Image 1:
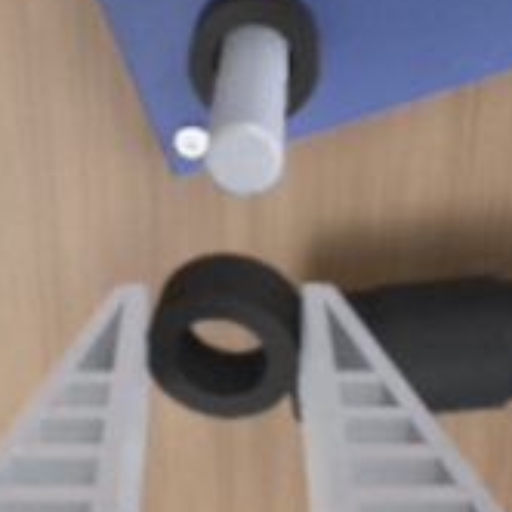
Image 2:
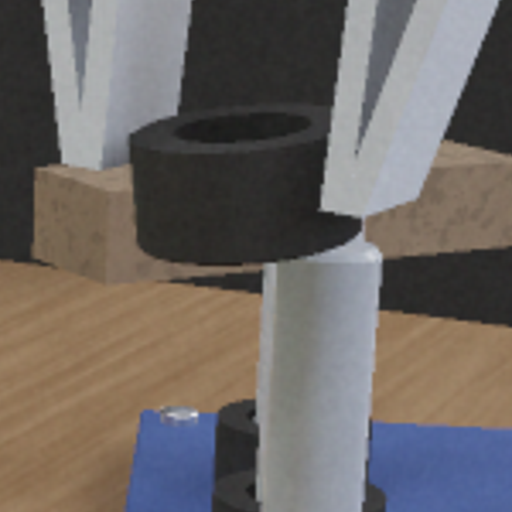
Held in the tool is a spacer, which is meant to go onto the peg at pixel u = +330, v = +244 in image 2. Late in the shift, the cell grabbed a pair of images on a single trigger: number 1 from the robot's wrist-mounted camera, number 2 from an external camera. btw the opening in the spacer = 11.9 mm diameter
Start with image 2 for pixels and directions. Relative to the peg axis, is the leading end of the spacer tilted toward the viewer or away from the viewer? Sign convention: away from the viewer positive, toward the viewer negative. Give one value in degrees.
3
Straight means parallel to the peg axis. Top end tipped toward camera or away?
toward
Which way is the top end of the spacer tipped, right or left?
It's tipped left.
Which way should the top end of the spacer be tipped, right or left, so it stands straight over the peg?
It should be tipped right.
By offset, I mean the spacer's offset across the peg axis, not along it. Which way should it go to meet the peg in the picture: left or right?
Right
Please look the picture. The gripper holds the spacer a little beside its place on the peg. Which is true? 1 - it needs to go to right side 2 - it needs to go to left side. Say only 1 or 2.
1
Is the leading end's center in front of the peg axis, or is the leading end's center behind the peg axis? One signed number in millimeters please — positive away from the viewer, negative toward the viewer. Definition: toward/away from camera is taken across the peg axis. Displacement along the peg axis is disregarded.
-18.2
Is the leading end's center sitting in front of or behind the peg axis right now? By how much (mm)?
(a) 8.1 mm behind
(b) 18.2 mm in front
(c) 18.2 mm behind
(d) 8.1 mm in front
b
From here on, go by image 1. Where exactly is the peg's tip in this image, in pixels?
(242, 162)
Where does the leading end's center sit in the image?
(232, 314)
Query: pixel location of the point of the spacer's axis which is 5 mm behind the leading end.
(225, 337)
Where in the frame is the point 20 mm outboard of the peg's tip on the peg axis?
(233, 237)
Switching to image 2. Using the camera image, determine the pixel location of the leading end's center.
(249, 237)
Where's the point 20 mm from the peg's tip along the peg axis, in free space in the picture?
(345, 26)
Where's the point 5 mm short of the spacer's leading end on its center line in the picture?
(245, 179)
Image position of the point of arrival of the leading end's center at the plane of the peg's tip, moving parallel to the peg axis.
(247, 281)
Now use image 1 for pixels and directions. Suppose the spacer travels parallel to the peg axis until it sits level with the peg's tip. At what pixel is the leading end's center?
(233, 299)
